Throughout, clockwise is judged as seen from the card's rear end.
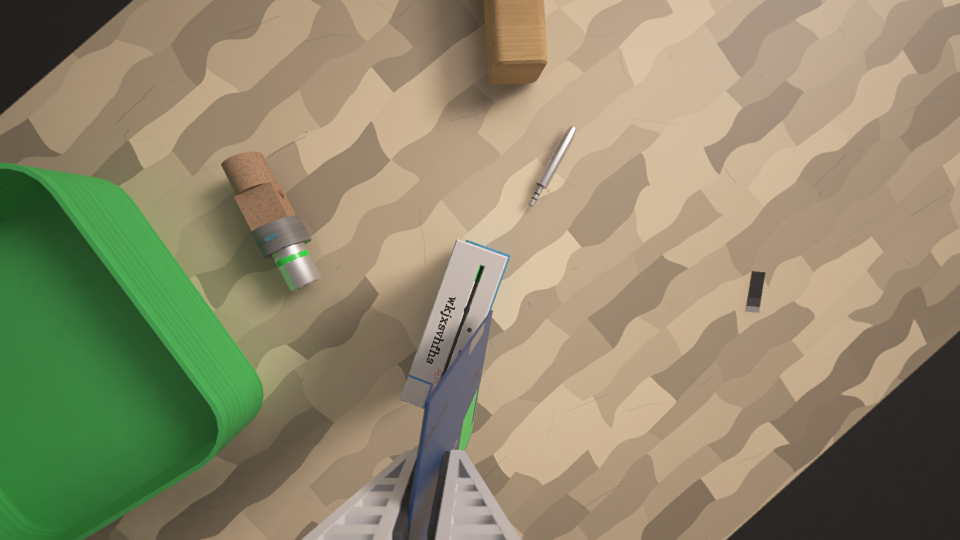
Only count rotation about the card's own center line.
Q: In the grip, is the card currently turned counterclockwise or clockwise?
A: Clockwise
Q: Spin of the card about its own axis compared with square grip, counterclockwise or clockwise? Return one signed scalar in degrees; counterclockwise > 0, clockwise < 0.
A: -10
